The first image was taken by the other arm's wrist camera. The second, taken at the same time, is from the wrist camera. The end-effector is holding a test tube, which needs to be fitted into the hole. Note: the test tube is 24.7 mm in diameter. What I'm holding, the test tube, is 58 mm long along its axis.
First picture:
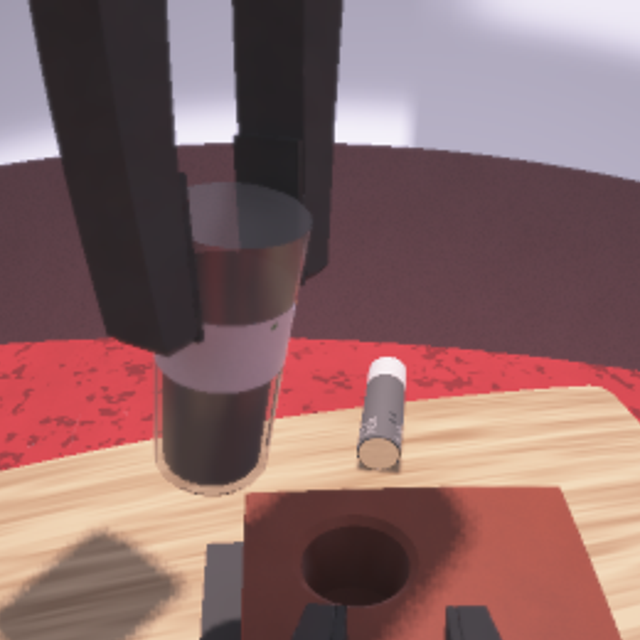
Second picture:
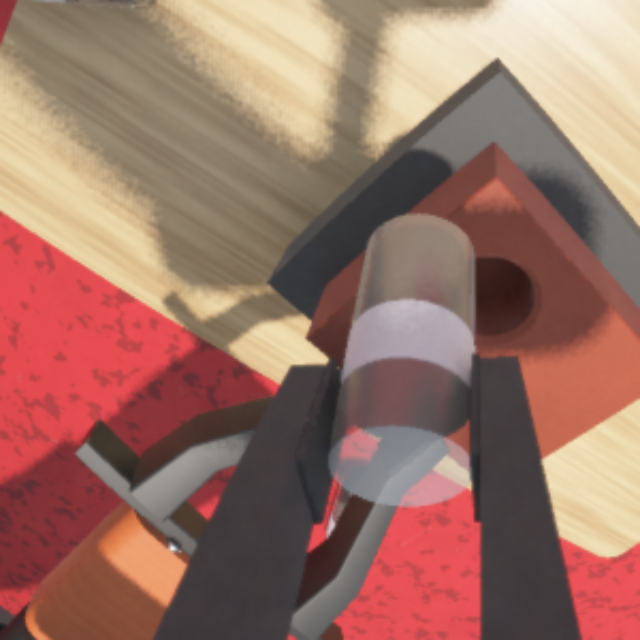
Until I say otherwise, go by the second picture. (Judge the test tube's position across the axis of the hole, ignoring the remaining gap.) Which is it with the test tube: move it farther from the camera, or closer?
Move it farther from the camera, 27 mm.

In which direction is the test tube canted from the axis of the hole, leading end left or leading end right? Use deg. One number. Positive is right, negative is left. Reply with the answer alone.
-1

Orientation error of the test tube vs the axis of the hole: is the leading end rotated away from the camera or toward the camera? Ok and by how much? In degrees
Toward, 12°

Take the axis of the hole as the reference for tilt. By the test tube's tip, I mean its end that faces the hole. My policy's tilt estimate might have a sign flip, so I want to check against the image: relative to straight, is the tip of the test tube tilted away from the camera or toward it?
The tip is tilted toward the camera.

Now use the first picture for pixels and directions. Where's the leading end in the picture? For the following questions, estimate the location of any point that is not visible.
[211, 455]

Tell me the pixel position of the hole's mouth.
[355, 558]

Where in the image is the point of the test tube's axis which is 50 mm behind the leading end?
[230, 252]

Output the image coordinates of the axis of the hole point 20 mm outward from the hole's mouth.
[359, 496]

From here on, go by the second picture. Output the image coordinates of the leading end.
[420, 255]

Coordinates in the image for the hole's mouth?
[489, 301]

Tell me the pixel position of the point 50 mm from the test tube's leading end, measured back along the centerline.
[403, 433]

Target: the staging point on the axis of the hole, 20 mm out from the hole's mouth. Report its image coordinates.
[490, 339]

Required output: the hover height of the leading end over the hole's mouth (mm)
28 mm

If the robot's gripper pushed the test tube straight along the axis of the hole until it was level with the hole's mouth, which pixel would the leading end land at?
[429, 209]

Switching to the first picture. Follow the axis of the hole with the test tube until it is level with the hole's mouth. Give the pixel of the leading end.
[223, 545]
